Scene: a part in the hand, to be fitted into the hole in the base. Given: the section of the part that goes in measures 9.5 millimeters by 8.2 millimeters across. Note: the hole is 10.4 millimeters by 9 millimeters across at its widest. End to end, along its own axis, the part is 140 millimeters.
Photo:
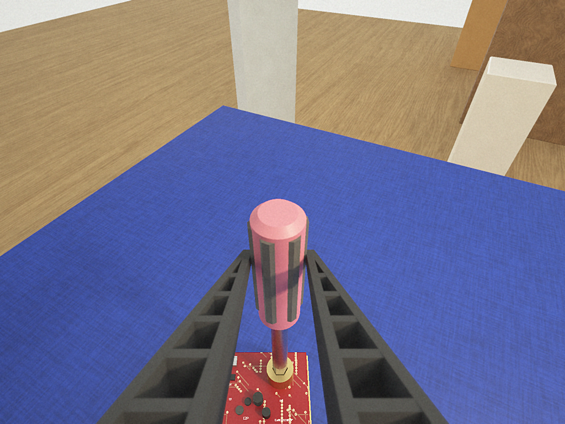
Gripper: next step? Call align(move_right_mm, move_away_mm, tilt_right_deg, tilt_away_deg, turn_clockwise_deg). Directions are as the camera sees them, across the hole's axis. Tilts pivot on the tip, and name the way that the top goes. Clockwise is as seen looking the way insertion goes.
align(0.0, 0.2, 0, 0, 0)

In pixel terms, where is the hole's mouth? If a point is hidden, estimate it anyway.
(280, 368)

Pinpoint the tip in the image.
(280, 367)

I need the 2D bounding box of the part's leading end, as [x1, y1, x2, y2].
[274, 362, 285, 373]

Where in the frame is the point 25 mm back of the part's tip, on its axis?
(279, 351)

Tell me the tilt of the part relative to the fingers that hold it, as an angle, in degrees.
63 deg

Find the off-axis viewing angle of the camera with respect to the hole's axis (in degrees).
21 deg

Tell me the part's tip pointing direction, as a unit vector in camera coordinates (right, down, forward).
[0.00, 0.73, 0.69]

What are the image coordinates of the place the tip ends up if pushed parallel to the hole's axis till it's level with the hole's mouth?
(280, 368)

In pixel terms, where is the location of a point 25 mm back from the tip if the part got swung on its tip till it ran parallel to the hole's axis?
(279, 351)
